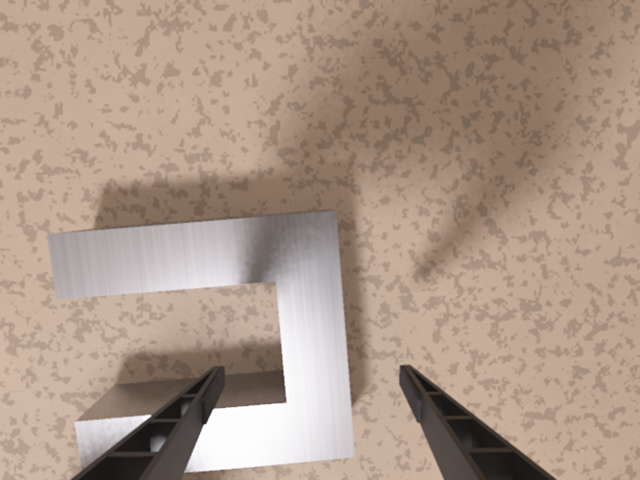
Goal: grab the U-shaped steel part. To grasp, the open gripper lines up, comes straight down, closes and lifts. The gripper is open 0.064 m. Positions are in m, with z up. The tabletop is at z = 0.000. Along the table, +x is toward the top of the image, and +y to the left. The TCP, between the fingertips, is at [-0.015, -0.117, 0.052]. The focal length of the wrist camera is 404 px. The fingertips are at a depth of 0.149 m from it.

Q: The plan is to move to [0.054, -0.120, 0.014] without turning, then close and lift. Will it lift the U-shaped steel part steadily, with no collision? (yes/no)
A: no

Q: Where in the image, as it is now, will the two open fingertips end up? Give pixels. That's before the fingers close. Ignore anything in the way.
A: [246, 189] and [390, 189]

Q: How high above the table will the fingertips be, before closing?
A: 0.014 m

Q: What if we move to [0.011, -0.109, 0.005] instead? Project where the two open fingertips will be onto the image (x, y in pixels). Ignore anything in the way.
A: [227, 281] and [362, 281]

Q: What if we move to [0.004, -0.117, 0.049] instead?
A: [225, 323] and [398, 322]
